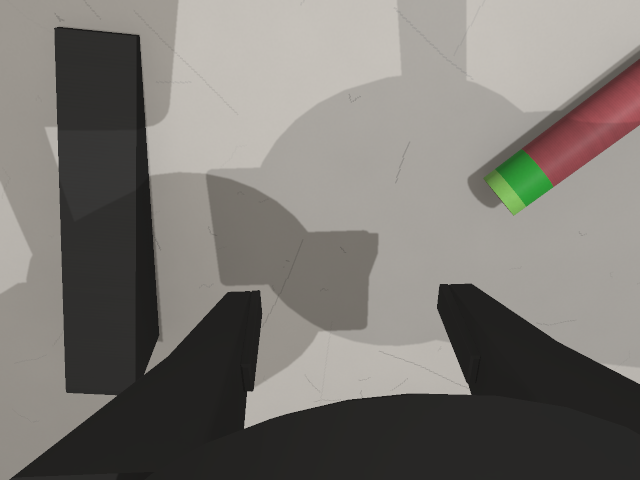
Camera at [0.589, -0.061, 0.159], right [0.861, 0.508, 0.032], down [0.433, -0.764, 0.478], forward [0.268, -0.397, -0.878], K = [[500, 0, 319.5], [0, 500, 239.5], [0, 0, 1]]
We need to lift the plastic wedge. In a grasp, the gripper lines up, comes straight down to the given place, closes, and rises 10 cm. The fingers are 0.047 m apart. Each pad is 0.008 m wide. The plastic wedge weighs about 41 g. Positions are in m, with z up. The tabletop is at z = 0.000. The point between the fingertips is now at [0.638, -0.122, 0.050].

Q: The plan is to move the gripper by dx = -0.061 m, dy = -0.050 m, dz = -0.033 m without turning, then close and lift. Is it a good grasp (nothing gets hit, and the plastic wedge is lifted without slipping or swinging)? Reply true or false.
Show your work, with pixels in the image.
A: Open fingertips: [32, 277] and [175, 272]
Their height above the table: 0.017 m
Way in: clear.
The fingers overlap it by 0.007 m from their tips.
Width at the pads: 0.023 m
Once gripped, the pads press on it about 5° from head-on.
Weight: about 41 g
Center of mass: [110, 260], 0.002 m horizontally from the middle of where it's gripped
The pads can hold that.
Answer: true

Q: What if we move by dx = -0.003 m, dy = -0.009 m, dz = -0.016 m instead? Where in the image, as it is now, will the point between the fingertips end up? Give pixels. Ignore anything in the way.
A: [320, 283]

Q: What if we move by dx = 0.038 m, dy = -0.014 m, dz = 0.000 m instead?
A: [430, 384]

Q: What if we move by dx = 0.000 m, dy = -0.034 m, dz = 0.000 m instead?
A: [288, 381]

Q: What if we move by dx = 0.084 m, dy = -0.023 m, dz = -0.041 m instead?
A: [487, 363]

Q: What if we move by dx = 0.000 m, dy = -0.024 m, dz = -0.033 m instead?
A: [304, 293]

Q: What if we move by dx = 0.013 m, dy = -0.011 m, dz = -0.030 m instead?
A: [357, 287]

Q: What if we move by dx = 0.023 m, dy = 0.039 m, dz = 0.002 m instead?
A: [515, 227]
